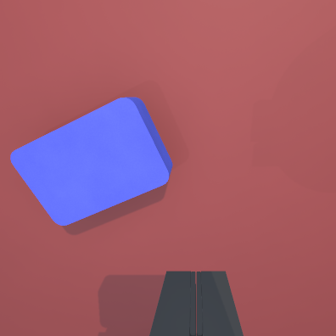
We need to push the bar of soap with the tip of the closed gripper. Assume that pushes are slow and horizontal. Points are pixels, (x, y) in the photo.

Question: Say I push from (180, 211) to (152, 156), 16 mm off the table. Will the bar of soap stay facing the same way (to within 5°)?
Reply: No
